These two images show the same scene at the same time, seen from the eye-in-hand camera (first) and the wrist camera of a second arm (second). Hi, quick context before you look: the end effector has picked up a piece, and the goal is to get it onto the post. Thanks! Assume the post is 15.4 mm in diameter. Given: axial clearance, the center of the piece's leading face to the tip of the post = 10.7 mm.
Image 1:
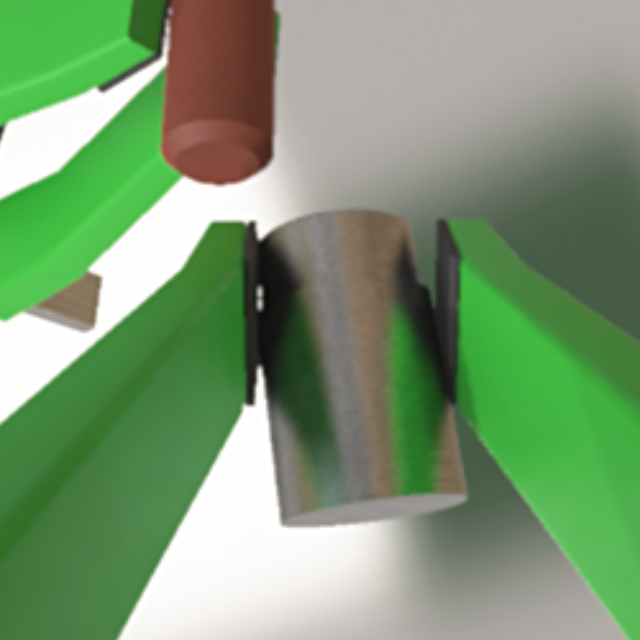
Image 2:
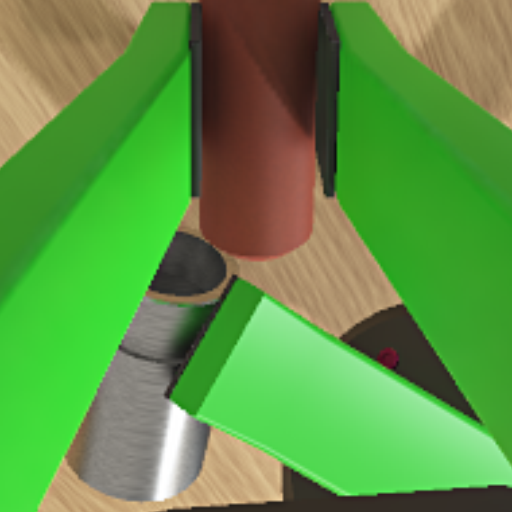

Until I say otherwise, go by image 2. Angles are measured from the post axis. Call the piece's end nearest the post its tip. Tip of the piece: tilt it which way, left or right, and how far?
11° to the left
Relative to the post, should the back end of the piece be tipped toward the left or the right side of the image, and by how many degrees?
Toward the right side, 11 degrees
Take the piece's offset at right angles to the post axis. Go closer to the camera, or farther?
Closer.
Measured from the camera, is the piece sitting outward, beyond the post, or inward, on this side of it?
Outward
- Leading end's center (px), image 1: (332, 238)
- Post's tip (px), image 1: (216, 164)
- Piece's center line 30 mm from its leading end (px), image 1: (367, 469)
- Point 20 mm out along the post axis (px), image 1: (211, 299)
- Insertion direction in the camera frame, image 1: [-0.01, -0.87, 0.50]
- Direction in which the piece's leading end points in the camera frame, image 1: [-0.13, -0.92, 0.37]
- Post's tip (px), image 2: (255, 236)
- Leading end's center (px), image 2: (171, 260)
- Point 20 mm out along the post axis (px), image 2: (254, 356)
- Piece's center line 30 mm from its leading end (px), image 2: (138, 421)
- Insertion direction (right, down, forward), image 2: [0.00, -0.93, -0.38]
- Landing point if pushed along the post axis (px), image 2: (170, 198)
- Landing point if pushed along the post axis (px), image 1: (331, 169)
